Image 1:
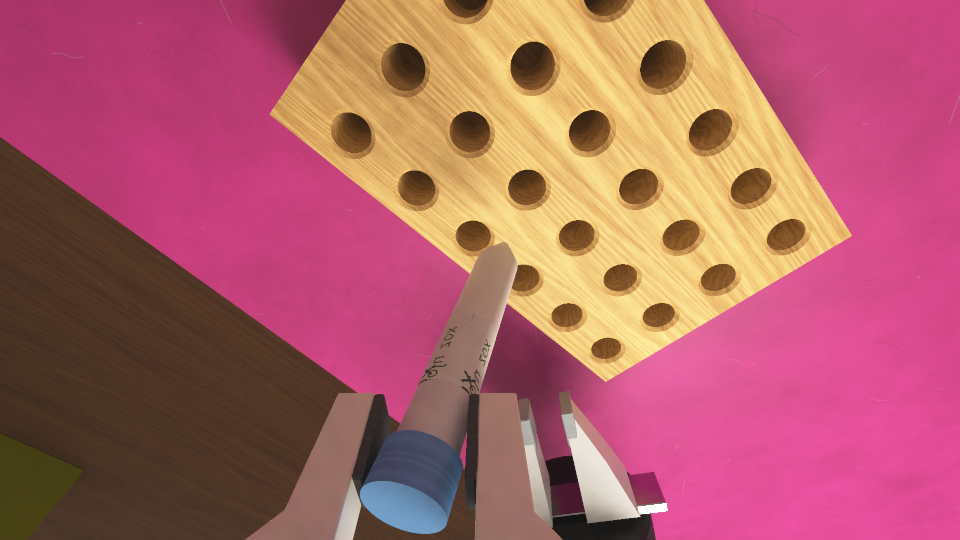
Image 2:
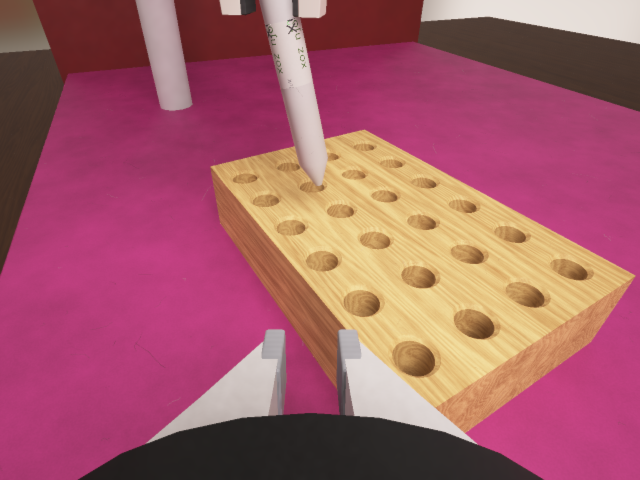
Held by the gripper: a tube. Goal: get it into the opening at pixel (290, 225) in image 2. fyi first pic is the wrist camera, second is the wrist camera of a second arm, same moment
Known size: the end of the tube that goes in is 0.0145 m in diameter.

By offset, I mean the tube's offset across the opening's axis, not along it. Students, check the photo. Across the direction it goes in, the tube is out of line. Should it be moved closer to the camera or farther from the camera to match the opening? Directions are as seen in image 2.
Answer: Closer
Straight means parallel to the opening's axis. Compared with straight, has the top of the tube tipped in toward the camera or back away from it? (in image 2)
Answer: It has tipped 4 degrees back away from the camera.
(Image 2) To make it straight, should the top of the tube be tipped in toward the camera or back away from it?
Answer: It should be tipped 4 degrees in toward the camera.
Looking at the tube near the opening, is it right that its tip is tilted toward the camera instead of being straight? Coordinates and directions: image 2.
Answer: Yes
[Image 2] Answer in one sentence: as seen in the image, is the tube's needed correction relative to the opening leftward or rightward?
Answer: Its needed correction is leftward.
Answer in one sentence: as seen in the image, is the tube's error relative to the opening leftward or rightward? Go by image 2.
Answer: Its error is rightward.
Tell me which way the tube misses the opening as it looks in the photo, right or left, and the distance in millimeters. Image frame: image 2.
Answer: Right, 14.8 millimeters
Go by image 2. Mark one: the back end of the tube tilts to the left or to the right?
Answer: left
